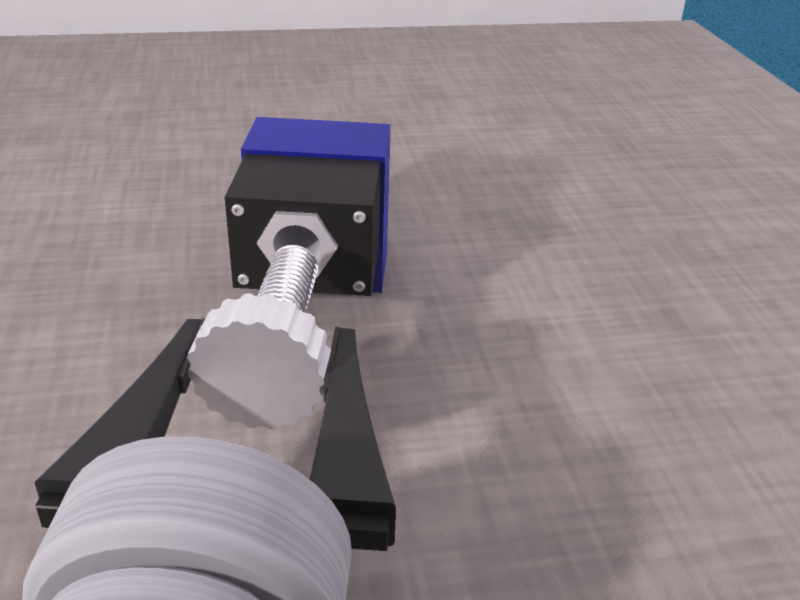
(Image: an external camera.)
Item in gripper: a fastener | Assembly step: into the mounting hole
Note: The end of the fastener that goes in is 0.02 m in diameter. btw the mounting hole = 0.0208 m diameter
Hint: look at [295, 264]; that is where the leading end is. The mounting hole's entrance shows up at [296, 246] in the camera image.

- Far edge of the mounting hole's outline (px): [291, 264]
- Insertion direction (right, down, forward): [0.06, -0.57, 0.82]
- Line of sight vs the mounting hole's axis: 33°
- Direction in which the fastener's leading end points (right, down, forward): [0.09, -0.56, 0.82]
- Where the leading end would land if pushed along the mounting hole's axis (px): [302, 240]

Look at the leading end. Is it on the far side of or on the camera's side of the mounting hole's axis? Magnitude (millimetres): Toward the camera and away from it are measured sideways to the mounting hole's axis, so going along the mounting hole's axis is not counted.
Camera's side, 3.4 mm

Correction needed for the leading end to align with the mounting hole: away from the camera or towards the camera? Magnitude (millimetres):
Away, 3.4 mm

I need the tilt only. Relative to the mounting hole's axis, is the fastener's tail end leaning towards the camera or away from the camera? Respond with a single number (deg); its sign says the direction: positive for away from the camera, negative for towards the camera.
0

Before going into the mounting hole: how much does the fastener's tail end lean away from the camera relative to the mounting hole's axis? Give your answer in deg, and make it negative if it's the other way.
0

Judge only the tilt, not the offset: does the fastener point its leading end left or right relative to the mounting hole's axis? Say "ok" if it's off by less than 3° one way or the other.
ok
